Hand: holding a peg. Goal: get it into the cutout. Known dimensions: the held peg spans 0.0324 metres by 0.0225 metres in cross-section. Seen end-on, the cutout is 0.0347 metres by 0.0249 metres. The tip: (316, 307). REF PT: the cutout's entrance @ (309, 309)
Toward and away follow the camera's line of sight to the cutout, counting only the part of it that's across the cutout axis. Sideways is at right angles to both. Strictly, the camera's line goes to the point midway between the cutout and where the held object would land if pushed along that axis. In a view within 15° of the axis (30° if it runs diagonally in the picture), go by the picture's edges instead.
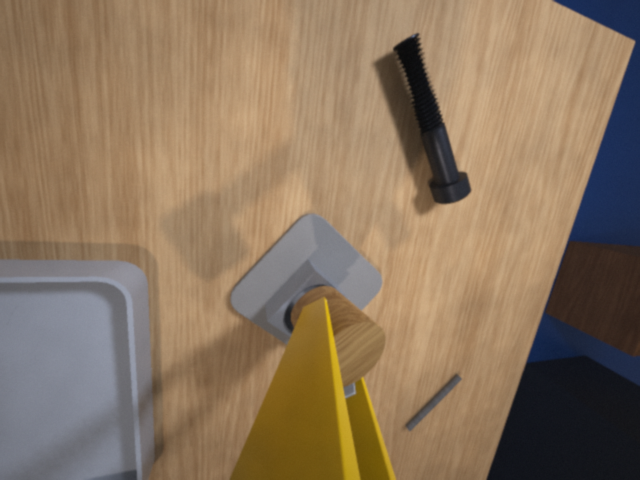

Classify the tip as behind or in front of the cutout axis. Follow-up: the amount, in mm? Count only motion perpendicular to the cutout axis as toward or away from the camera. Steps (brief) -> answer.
Tip at (316, 307), cutout at (309, 309)
Gap along the axis ≈ 4.1 mm
Pushed straight in, it lands at (314, 304)
Its miss has a component of 2.8 px toward the viewer
Scale that way ≈ 1.43 px/mm
Offset = 2.8 / 1.43 = 2.0 mm
So: In front, 2.0 mm
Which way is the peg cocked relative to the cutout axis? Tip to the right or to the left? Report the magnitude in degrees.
Left, 4°
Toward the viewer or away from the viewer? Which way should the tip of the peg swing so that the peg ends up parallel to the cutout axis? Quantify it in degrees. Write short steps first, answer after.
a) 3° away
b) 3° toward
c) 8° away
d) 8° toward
If it were straight, the peg would be seen about 33° from end-on
It's seen about 25° from end-on
Its tail end leans 33 - 25 = 8° toward the viewer, so its tip points away from the viewer
So: d
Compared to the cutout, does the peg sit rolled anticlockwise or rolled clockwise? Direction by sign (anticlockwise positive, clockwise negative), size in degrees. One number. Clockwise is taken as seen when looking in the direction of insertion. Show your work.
Across its tip, its midline runs from (293, 324) to (338, 292)
Matched to the cutout, that would run from (298, 329) to (333, 286)
So it's rolled about 17° clockwise
So: -17
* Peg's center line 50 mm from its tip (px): (347, 349)
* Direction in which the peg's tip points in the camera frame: [-0.30, -0.08, 0.95]
